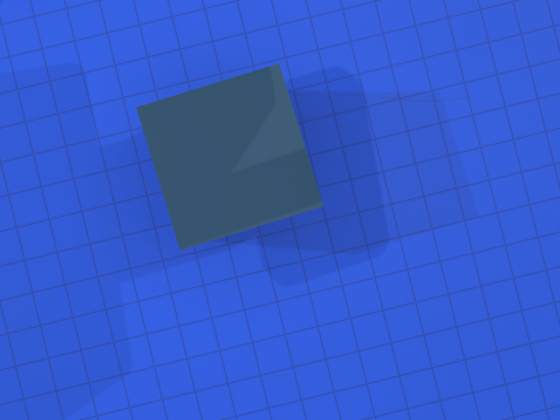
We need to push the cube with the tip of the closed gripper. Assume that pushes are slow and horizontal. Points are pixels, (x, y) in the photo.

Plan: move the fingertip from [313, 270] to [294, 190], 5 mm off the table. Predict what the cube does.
It slides, and turns counterclockwise by about 25° (seen from above).

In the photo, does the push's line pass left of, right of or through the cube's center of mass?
Right of it

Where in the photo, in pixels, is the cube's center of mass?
[226, 161]

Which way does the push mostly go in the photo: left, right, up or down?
up
